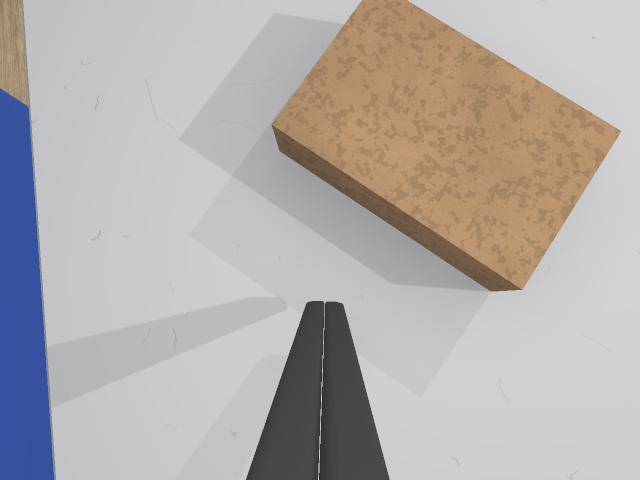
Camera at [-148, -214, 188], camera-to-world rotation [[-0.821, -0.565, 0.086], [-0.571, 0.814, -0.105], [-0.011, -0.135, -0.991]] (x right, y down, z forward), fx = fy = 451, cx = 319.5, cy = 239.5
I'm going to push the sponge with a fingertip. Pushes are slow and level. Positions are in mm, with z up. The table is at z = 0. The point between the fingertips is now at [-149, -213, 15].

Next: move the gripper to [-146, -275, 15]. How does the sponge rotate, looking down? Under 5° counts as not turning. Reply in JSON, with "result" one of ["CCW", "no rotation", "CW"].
{"result": "no rotation"}
